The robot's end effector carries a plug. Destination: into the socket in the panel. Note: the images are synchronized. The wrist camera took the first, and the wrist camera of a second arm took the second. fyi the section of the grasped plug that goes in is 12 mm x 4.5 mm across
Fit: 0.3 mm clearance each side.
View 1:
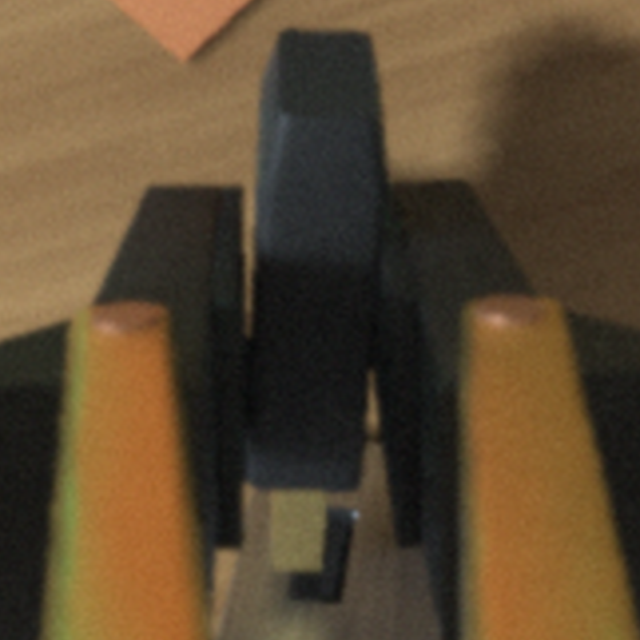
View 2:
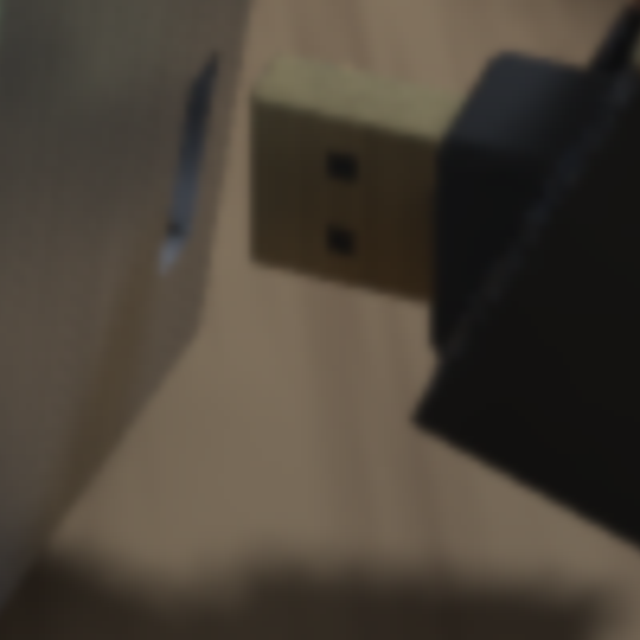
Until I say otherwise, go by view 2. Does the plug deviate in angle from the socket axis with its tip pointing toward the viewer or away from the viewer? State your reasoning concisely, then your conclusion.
If it were straight, the plug would be seen about 77° from end-on
It's seen about 73° from end-on
Its rear end leans 77 - 73 = 4° toward the viewer, so its tip points away from the viewer
Answer: away

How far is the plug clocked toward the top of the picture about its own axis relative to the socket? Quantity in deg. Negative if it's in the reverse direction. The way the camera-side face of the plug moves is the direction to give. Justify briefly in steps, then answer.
Across its tip, its midline runs from [261, 73] to [261, 242]
Matched to the socket, that would run from [268, 64] to [255, 251]
So it's rolled about 9° toward the bottom of the picture
Answer: -9

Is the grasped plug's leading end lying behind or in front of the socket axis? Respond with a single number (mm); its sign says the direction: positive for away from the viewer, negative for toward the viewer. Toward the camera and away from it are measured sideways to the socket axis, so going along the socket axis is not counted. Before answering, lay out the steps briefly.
View 2: tip at [261, 159], socket at [190, 162]
View 1: tip at [295, 520], socket at [323, 552]
Let g be the gap along the axis, d the offset away from view 2's camera, and s the offset downward in view 2
s ≈ -1.3 mm
In view 2 it looks 3.8 mm out along the axis: 0.97 g + 0.23 d = 3.8
In view 1 it looks -2.7 mm across the axis (right is positive): -0.79 d + 0.61 s = -2.7
Solving: g = 3.3 mm, d = 2.4 mm
Answer: 2.4

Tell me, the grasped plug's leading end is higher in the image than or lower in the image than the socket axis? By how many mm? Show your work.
Tip at [261, 159], socket at [190, 162]
Gap along the axis ≈ 3.4 mm
Pushed straight in, it lands at [206, 142]
Its miss has a component of 23.1 px toward the top of the picture
Scale that way ≈ 17.88 px/mm
Offset = 23.1 / 17.88 = 1.3 mm
Answer: 1.3 mm higher
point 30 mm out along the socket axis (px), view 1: [333, 291]
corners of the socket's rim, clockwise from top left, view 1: [306, 502], [357, 509], [341, 605], [286, 598]
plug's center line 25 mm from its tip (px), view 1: [309, 319]
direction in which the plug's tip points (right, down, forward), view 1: [-0.04, 0.85, 0.52]
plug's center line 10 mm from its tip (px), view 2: [428, 197]
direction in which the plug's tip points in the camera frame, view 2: [-0.89, -0.27, 0.37]
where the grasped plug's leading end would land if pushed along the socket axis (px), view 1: [295, 547]
